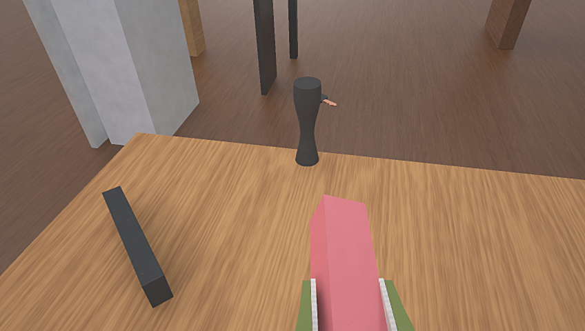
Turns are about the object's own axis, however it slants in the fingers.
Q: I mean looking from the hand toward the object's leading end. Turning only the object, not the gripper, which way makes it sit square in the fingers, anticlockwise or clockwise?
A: anticlockwise
